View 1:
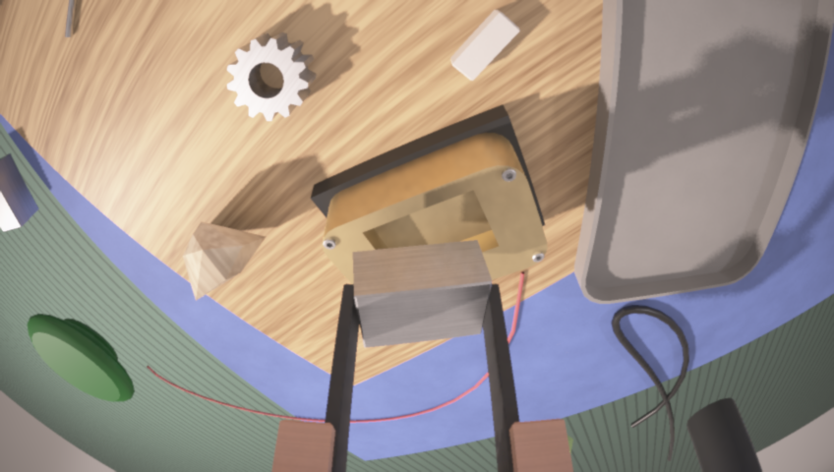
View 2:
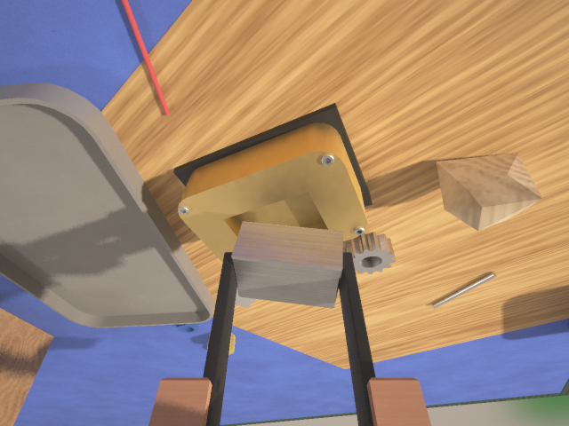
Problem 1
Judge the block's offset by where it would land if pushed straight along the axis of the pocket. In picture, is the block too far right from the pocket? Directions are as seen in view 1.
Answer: No
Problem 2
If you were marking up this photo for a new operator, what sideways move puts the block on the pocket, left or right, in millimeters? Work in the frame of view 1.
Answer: Right, 7.3 mm
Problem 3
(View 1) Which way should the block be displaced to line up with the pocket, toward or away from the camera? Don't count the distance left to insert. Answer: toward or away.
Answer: toward
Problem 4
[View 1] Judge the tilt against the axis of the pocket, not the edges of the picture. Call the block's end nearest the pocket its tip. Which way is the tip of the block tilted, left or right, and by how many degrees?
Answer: Left, 6 degrees
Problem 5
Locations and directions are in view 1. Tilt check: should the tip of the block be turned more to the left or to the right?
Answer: right
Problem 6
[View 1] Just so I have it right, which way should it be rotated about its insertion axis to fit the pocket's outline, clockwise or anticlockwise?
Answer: Anticlockwise
